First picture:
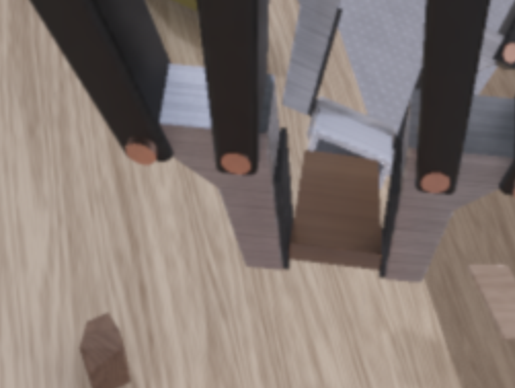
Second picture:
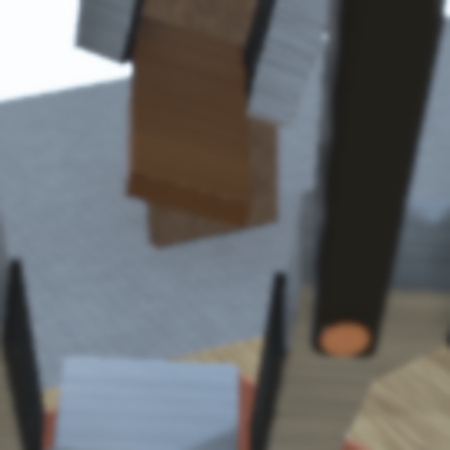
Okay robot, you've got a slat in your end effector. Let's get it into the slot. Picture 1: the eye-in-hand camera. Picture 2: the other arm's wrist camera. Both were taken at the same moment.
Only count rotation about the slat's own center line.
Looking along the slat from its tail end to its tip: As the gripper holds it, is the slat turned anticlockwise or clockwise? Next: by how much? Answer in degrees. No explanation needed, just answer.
2.9° clockwise
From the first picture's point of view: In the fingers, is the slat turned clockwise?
Yes
